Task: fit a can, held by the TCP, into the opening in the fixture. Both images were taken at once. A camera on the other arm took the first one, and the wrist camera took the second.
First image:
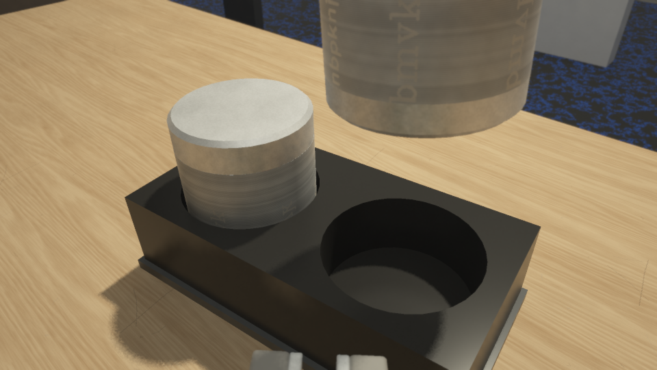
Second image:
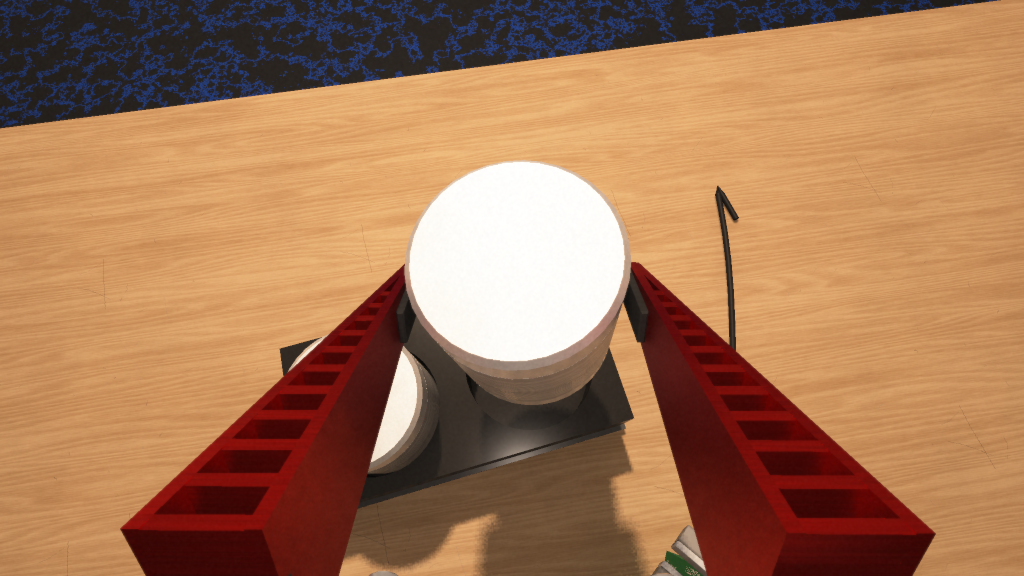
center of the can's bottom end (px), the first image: x=422, y=97
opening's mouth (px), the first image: x=402, y=248
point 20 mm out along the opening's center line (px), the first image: x=406, y=209
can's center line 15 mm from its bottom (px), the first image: x=424, y=51
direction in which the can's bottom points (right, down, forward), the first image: [0.06, 0.85, 0.53]
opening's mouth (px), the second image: x=529, y=364
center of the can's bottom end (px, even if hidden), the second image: x=531, y=326
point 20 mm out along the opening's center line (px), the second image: x=529, y=355
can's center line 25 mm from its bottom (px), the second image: x=527, y=307
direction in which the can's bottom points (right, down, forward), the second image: [0.10, 0.34, 0.94]
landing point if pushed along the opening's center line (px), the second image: x=529, y=359
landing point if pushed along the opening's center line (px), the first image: x=406, y=246

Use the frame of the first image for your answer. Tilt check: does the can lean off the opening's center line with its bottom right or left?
right

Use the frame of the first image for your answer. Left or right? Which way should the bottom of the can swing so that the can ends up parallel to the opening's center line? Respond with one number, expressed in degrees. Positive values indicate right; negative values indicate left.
-3

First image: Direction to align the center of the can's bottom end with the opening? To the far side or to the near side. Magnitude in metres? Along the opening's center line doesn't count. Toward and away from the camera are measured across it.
0.0016 m to the near side

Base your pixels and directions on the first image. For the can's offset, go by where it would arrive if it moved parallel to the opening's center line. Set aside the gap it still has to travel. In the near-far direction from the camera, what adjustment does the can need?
Move it nearer the camera.

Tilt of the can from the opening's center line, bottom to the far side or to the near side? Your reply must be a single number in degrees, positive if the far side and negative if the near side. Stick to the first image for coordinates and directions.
-3

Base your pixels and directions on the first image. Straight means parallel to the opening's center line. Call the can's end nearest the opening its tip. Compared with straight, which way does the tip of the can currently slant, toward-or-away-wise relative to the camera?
Toward the camera

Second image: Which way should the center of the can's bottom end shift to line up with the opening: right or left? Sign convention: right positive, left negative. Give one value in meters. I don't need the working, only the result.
-0.0003
